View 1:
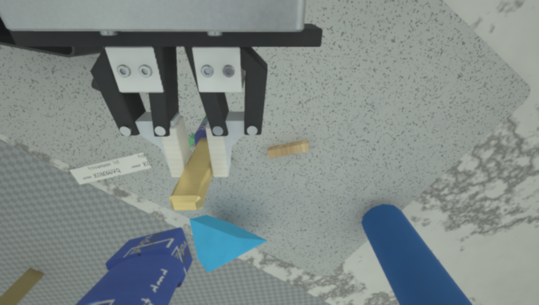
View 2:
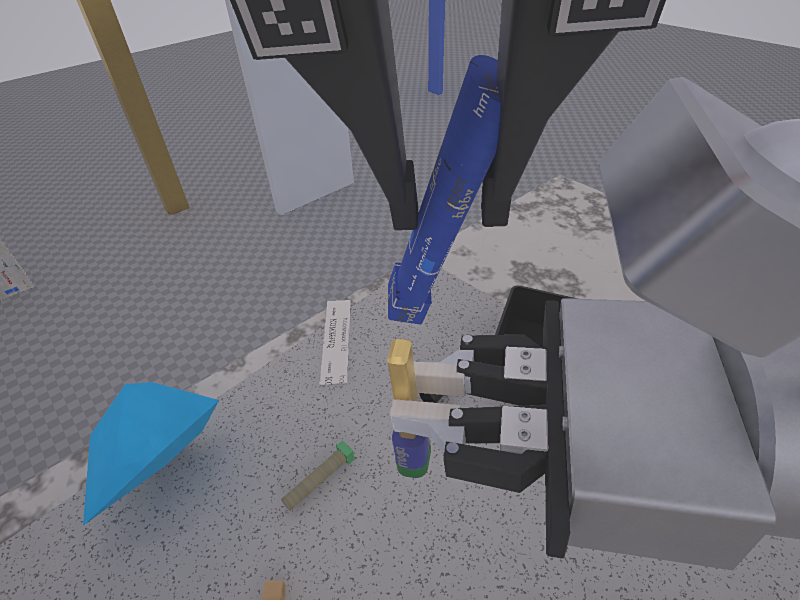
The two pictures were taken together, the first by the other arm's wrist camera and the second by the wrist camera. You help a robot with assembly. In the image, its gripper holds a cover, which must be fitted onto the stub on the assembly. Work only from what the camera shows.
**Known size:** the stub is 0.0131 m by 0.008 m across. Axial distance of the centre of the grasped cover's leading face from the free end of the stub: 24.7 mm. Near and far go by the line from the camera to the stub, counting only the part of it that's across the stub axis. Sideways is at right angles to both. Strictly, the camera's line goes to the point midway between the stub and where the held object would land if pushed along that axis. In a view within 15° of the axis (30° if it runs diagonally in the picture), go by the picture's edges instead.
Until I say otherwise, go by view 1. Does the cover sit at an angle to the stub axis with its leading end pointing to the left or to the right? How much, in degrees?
right, 8 degrees
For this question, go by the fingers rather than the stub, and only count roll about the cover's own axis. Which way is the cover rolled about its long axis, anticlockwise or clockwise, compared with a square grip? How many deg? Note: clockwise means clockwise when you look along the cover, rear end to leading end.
anticlockwise, 5 degrees
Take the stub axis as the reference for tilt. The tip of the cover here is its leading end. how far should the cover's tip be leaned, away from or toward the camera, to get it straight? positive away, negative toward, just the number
-19°
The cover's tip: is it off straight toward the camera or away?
Away, by 19°.
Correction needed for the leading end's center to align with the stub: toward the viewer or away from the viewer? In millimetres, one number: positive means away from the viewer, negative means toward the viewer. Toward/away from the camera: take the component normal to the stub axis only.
4.2
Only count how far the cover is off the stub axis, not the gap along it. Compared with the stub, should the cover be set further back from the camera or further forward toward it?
Further back
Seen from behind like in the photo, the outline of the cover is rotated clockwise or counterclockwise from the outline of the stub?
counterclockwise
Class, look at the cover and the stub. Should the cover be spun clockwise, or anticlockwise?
clockwise
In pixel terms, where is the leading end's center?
[161, 250]
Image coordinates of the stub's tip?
[184, 206]
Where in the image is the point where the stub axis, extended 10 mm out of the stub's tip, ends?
[176, 224]
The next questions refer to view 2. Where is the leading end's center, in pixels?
[404, 303]
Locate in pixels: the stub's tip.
[398, 348]
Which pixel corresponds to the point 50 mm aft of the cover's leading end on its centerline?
[450, 189]
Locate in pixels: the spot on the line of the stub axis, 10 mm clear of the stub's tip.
[396, 330]
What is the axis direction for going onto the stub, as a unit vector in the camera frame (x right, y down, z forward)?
[0.09, 0.73, 0.68]
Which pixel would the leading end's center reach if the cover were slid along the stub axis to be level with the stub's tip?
[409, 350]
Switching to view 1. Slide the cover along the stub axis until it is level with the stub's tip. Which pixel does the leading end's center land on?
[184, 197]
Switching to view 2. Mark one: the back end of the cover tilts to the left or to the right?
right
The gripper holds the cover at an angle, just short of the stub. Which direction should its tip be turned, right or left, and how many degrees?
Right, 19 degrees
